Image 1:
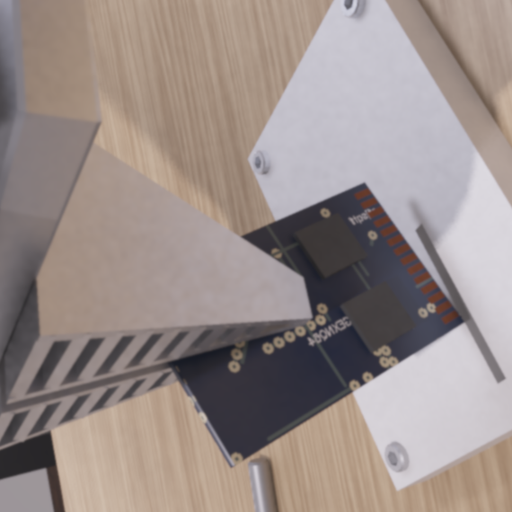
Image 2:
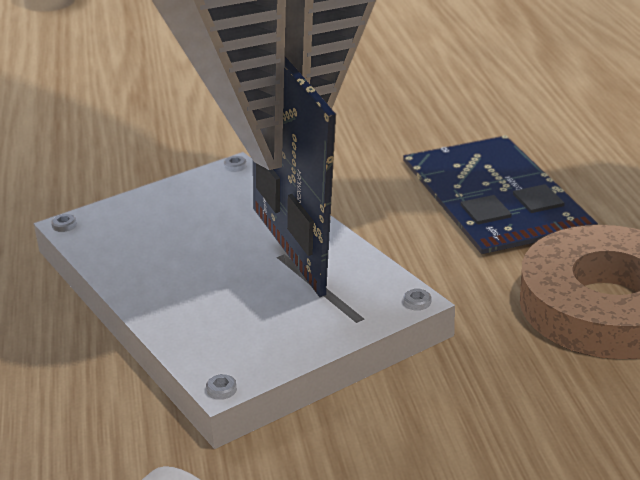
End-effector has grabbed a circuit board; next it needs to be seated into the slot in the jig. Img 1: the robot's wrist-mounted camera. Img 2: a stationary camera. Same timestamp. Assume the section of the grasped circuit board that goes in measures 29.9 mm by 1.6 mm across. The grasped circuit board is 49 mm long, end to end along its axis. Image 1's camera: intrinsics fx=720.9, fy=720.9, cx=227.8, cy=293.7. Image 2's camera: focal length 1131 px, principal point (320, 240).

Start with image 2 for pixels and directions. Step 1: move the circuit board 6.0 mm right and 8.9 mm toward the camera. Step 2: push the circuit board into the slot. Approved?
Not yet. Tilt the circuit board's tail end 3.5° left and 13.9° away from the camera, pivoting on its tip. Turn it 4.2° counterclockwise, as seen from its tail end. Then make that move, and slide it straight in.
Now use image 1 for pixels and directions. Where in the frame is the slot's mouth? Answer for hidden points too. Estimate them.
(458, 300)
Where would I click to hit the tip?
(411, 252)
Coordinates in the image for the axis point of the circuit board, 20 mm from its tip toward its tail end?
(327, 296)
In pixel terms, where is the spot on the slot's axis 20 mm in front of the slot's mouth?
(364, 319)
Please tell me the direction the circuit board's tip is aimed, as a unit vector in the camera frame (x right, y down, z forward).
[0.80, -0.38, 0.47]
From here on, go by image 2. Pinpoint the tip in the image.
(288, 251)
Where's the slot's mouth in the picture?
(318, 287)
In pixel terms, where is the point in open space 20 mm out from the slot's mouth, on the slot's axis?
(314, 205)
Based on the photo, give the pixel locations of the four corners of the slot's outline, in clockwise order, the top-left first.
(276, 257), (284, 254), (365, 319), (356, 323)
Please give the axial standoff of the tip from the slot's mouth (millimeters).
3.7
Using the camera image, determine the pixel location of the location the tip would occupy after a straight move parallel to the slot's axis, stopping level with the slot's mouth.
(289, 265)
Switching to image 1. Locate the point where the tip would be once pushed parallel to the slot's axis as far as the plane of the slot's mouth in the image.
(428, 249)
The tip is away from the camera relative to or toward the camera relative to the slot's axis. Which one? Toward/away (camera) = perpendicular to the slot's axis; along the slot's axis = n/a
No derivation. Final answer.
Away
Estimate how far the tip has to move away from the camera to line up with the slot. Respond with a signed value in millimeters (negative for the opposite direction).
-4.8
